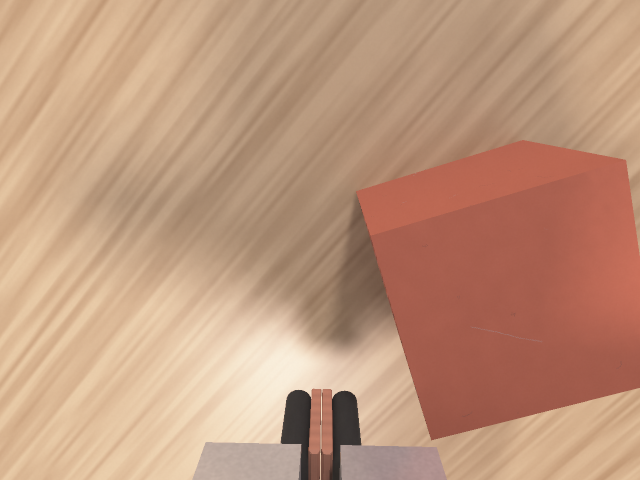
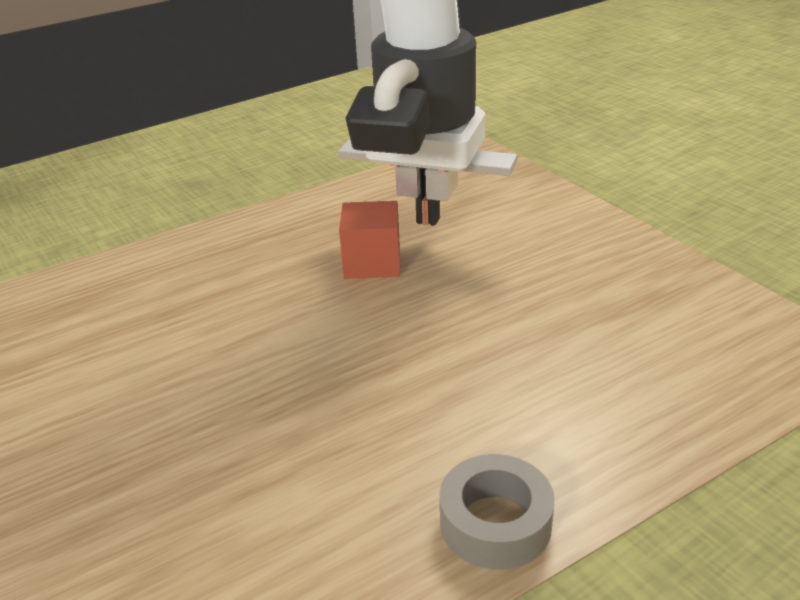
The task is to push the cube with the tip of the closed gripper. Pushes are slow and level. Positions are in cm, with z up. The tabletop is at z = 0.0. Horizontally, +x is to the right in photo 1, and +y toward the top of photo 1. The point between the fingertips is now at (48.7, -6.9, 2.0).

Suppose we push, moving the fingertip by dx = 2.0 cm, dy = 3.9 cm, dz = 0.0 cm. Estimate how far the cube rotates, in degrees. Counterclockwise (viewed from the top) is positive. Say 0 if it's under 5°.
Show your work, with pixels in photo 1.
The push goes from (321, 416) to (424, 246).
In photo 1, it goes mostly up.
The center of mass is at (482, 271).
The push's line passes left of the center of mass.
Pushing up, left of the center of mass, turns it clockwise.
Answer: -19

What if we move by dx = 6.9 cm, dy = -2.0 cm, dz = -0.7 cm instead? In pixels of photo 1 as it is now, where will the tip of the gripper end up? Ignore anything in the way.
(607, 471)

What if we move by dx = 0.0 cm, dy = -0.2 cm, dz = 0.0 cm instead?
(323, 424)

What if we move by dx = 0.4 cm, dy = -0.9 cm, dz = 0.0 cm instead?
(338, 452)

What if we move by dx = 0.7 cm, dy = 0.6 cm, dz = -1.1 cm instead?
(351, 365)
